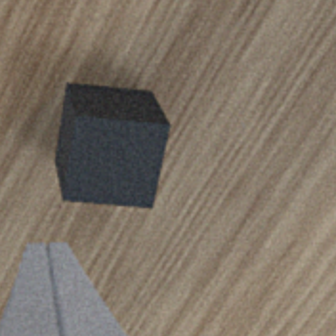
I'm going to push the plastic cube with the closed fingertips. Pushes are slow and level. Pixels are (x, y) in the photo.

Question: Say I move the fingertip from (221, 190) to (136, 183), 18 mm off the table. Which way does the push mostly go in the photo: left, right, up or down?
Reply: left

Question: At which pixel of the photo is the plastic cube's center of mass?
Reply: (108, 144)

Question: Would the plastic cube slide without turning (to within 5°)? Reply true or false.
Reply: false
